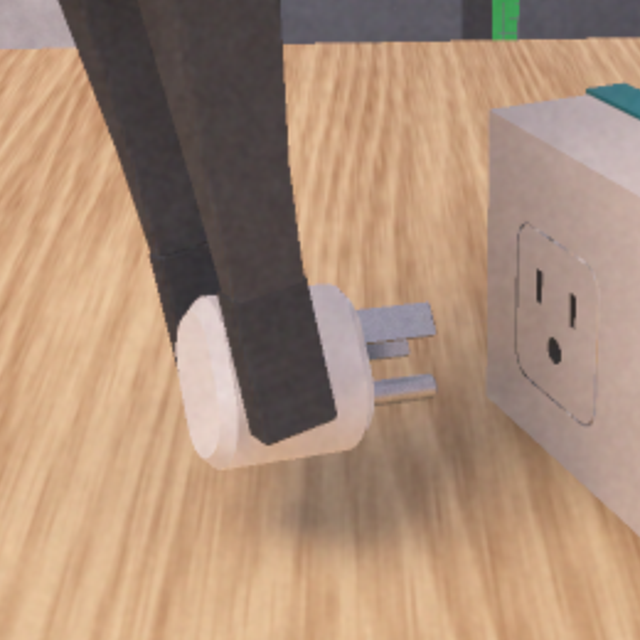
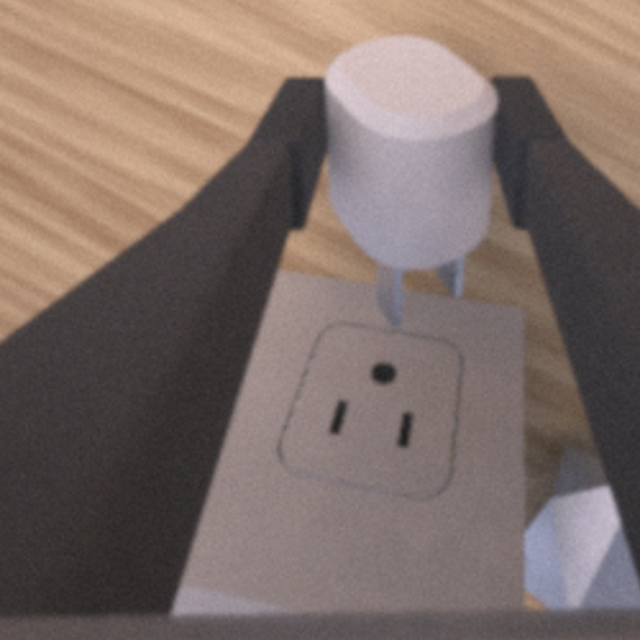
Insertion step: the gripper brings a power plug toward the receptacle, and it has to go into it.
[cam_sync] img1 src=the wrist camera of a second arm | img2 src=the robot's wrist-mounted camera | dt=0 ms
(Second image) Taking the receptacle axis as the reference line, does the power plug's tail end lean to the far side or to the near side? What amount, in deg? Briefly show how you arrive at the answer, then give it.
Leading end at (405, 280)
30 mm back along its center line: (408, 146)
If it were straight, that would be at (413, 136)
The difference has a component of 8.7 px to the near side
At about 3.06 px/mm, that's 8.7 / 3.06 = 2.8 mm
Its tail end leans asin(2.8 / 30) = 5° that way, so its leading end points to the far side
Answer: Near side, 5°
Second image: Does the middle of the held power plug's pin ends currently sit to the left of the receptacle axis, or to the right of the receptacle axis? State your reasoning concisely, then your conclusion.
Leading end at (405, 280), receptacle at (377, 398)
Gap along the axis ≈ 25.8 mm
Pushed straight in, it lands at (398, 389)
Its miss has a component of 20.4 px right
Scale that way ≈ 5.12 px/mm
Offset = 20.4 / 5.12 = 4.0 mm
Answer: Right
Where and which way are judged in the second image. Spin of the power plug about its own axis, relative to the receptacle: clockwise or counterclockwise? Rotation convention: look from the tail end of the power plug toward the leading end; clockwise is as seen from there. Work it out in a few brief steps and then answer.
Across its leading end, its midline runs from (371, 296) to (436, 265)
Matched to the receptacle, that would run from (367, 275) to (442, 285)
So it's rolled about 40° counterclockwise
Answer: Counterclockwise
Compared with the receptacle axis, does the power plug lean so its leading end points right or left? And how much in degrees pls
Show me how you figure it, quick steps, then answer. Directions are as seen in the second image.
Leading end at (405, 280)
30 mm back along its center line: (408, 146)
If it were straight, that would be at (413, 136)
The difference has a component of 5.1 px left
At about 5.81 px/mm, that's 5.1 / 5.81 = 0.9 mm
Its tail end leans asin(0.9 / 30) = 2° that way, so its leading end points right
Answer: Right, 2°
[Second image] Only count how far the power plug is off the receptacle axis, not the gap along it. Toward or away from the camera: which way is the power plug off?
Away from the camera
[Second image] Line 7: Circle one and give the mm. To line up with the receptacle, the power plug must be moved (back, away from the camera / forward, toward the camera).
Forward, toward the camera, 2.2 mm
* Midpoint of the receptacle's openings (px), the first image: (555, 323)
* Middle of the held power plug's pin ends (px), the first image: (425, 355)
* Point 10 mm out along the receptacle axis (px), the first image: (509, 333)
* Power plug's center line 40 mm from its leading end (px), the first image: (221, 381)
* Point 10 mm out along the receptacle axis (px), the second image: (379, 357)
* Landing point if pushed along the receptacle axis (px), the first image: (545, 329)
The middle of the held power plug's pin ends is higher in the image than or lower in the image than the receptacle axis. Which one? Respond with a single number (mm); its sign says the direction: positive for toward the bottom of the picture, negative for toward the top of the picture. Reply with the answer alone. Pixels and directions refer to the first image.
0.7
